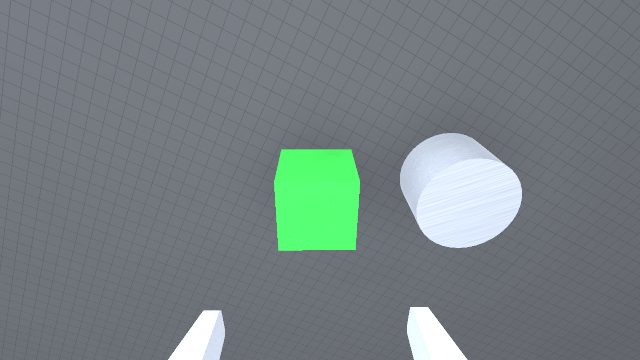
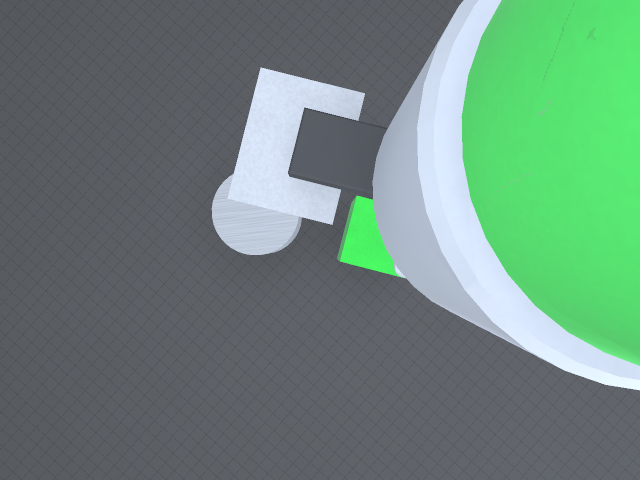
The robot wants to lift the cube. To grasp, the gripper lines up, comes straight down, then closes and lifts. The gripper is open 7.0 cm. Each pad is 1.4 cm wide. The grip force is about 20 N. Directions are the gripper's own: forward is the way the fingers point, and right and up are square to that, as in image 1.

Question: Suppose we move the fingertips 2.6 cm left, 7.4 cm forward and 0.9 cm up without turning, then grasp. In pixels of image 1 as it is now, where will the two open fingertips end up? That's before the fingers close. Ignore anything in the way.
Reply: (206, 200) and (331, 198)

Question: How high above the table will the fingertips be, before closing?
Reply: 2.5 cm

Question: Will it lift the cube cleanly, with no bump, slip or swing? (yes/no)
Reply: no

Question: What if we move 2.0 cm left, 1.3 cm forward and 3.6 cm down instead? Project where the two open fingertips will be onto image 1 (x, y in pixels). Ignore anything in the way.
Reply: (195, 353) and (348, 350)

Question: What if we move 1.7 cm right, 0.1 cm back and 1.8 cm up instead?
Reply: (263, 286) and (462, 283)

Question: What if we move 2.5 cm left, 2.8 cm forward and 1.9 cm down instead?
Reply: (190, 300) and (337, 298)

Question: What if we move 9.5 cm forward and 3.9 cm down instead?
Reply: (264, 245) and (366, 243)

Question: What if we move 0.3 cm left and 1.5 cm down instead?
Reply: (220, 347) and (395, 344)

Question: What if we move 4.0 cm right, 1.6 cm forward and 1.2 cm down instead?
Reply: (326, 308) and (485, 305)
